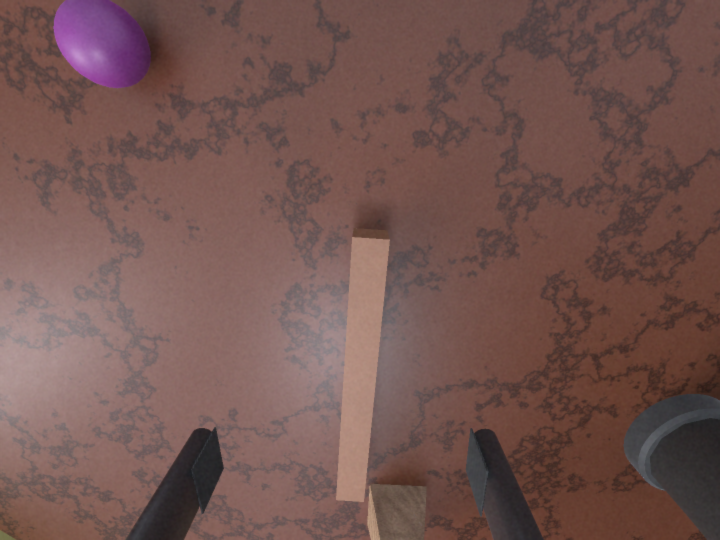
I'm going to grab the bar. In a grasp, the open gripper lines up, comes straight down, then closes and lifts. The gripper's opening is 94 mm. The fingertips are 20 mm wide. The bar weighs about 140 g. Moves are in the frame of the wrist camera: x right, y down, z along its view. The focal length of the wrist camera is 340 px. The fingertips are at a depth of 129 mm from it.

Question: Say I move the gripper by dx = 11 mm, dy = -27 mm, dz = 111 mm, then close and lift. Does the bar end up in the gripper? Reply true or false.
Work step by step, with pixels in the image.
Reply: Open fingertips: (300, 327) and (433, 327)
Their height above the table: 24 mm
Way in: clear.
The fingers overlap it by 3 mm from their tips.
Width at the pads: 25 mm
Once gripped, the pads press on it head-on.
Weight: about 140 g
Center of mass: (359, 377), 50 mm horizontally from the middle of where it's gripped
The pads can hold that.
Answer: true

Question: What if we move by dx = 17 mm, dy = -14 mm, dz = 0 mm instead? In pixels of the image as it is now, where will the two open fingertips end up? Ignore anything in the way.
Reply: (265, 410) and (513, 411)

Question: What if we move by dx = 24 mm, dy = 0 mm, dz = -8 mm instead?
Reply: (277, 459) and (542, 461)

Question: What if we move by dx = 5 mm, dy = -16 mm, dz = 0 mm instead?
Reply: (233, 406) and (481, 406)

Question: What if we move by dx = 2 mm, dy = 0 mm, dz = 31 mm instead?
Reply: (250, 413) and (450, 414)
